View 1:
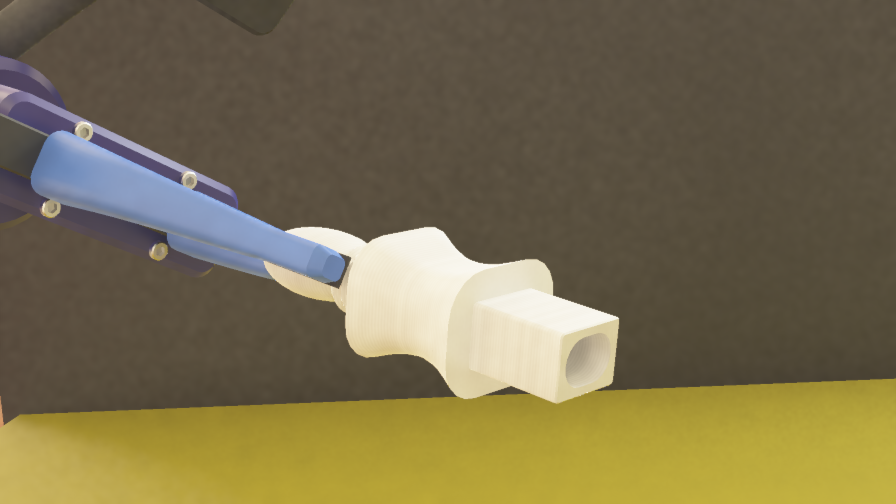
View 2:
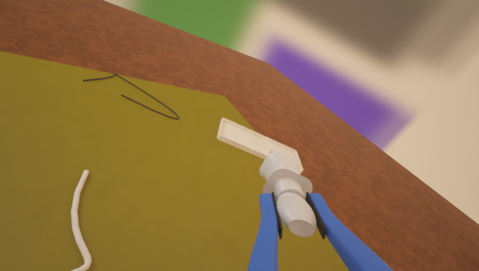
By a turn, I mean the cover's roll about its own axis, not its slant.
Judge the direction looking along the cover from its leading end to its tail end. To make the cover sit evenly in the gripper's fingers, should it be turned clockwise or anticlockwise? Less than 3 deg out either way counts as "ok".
Clockwise
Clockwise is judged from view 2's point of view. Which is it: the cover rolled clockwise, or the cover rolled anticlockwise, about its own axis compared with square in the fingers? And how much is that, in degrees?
27 deg clockwise
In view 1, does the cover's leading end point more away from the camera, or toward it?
Toward
